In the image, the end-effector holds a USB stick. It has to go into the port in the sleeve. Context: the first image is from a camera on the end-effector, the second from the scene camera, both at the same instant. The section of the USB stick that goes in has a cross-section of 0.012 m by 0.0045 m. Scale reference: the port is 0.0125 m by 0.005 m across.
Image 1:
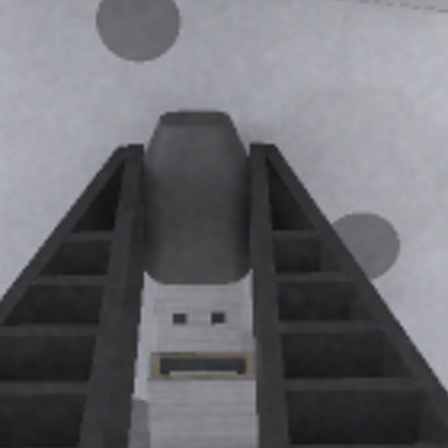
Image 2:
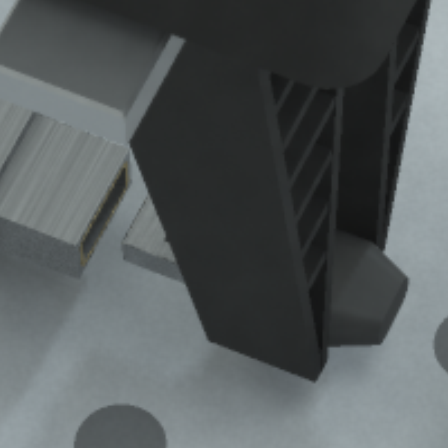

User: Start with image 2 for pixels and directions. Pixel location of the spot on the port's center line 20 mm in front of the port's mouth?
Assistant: (247, 269)
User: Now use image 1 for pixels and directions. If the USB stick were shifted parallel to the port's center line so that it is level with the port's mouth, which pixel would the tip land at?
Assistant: (200, 376)
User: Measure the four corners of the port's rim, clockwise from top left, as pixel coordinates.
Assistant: (160, 357), (245, 356), (246, 374), (159, 375)
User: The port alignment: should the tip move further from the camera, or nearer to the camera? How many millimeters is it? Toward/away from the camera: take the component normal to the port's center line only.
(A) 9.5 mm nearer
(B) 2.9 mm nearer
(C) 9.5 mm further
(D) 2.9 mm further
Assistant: D
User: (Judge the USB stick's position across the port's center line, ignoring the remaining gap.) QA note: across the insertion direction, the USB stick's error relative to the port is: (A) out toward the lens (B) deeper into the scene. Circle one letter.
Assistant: A
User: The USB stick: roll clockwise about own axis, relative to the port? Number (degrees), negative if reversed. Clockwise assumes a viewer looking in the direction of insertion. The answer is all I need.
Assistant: 0
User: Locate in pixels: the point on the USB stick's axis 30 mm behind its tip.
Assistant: (195, 151)
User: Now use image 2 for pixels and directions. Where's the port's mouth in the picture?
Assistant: (104, 214)
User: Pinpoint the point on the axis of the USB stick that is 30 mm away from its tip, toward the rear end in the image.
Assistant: (358, 297)
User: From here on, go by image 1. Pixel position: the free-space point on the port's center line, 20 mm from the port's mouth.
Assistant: (200, 243)
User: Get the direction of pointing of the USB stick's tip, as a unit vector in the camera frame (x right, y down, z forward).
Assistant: [0.01, 0.91, 0.42]
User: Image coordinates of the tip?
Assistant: (200, 345)
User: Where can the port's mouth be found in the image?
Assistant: (202, 365)
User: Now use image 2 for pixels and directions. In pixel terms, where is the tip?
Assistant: (141, 214)
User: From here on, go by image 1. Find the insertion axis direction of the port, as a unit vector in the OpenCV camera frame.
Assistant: [0.01, 0.91, 0.42]
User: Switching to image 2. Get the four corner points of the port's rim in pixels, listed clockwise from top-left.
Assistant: (124, 165), (125, 186), (83, 262), (82, 242)
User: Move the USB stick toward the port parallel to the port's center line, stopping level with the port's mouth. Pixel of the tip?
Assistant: (104, 200)
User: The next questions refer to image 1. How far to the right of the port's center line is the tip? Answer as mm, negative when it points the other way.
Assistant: -0.4
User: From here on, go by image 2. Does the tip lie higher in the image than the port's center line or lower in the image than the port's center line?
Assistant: higher
